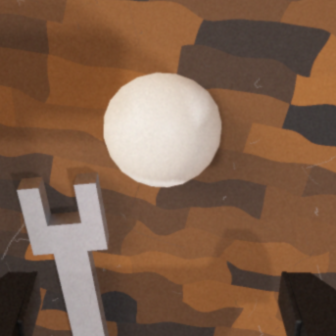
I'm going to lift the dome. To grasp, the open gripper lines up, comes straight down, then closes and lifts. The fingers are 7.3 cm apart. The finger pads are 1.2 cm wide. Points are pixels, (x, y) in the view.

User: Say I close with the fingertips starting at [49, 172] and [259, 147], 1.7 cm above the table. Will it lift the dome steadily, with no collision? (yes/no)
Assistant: no
